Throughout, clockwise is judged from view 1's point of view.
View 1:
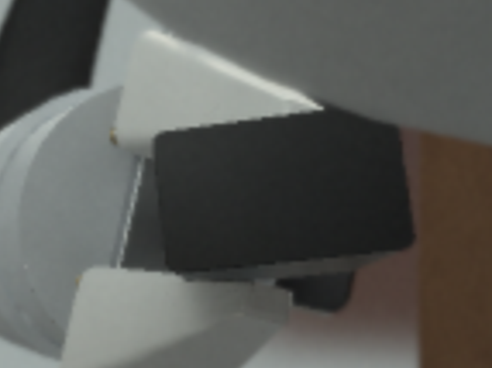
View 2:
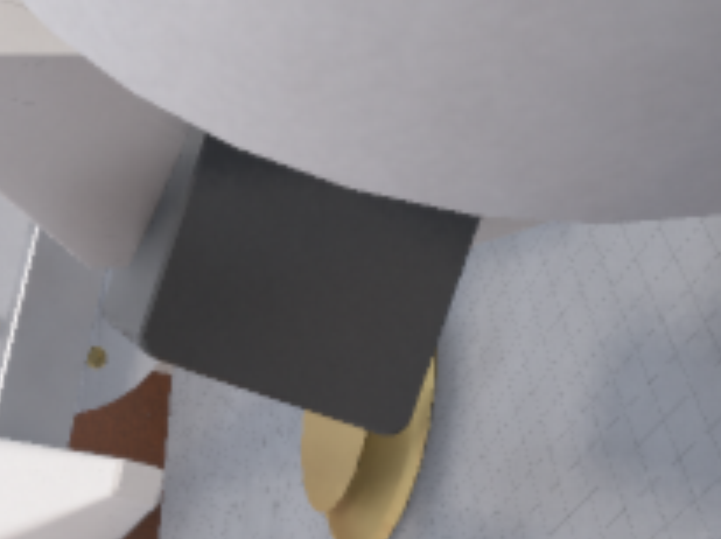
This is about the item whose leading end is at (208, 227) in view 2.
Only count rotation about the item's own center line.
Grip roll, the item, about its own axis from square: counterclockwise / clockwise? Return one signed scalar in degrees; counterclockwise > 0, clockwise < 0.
18.4
